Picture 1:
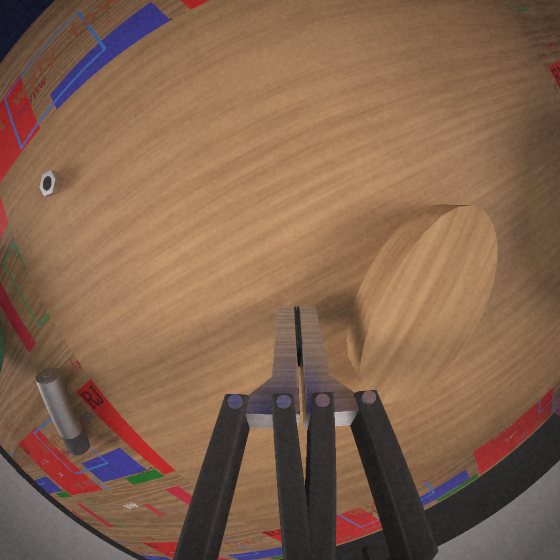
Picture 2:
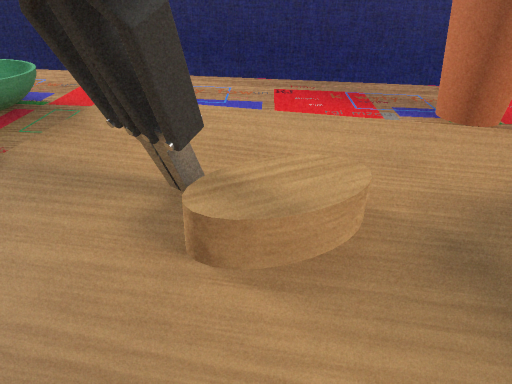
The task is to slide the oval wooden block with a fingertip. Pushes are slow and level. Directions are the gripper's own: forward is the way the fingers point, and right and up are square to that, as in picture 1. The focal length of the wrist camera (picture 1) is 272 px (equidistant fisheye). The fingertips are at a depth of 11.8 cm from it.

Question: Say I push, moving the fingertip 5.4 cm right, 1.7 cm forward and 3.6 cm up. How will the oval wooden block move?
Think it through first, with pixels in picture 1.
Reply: The push goes from (296, 317) to (417, 227).
In picture 1, it goes mostly right.
The center of mass is at (422, 302). Projected to the push's height, it's at (418, 299).
The push's line passes above the center of mass.
Pushing right, above the center of mass, turns it clockwise.
Answer: It slides, and turns clockwise by about 20° (seen from above).

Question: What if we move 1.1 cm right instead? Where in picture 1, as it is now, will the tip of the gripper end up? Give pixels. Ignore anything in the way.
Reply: (320, 317)

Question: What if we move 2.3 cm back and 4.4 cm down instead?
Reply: (294, 407)

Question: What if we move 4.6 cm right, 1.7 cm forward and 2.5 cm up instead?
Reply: (395, 249)

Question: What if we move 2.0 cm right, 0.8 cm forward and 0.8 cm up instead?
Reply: (340, 290)
